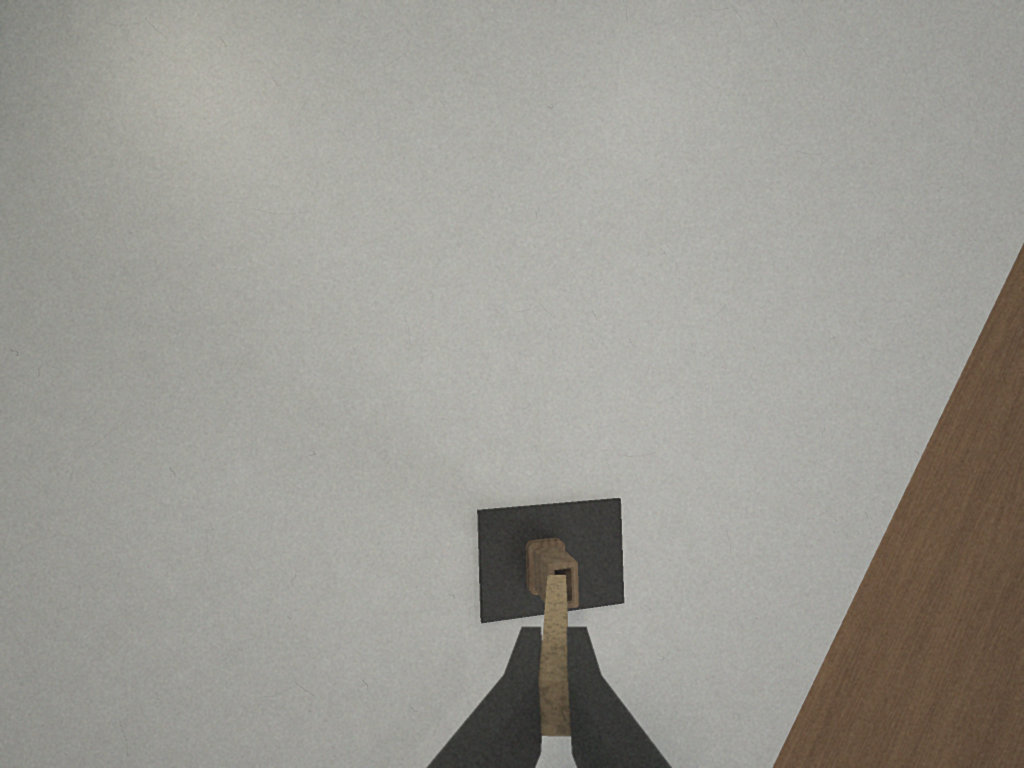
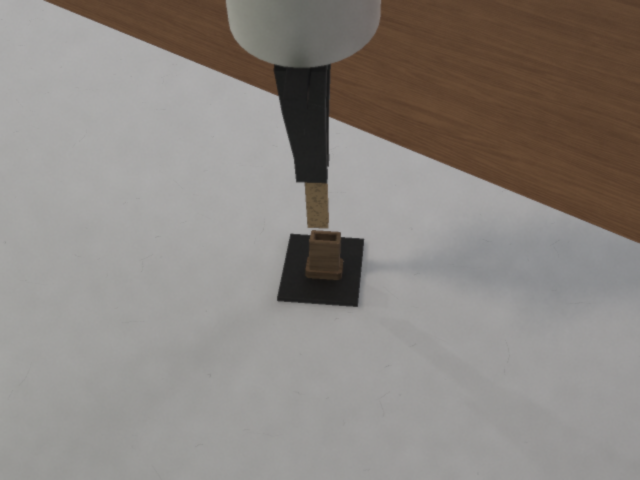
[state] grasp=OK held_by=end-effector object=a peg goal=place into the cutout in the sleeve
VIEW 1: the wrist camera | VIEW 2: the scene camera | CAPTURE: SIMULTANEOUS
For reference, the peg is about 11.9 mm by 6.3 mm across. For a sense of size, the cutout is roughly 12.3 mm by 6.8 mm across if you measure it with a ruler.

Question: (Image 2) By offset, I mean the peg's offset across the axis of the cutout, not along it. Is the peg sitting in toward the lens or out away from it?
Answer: in
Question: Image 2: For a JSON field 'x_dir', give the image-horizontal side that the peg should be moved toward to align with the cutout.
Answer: right
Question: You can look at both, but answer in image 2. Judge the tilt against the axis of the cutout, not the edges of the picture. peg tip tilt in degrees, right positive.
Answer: 2
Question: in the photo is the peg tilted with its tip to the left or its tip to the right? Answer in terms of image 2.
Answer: right
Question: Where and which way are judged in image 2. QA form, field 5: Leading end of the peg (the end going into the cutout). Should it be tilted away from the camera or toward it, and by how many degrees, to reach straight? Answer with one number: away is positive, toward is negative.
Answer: -19°
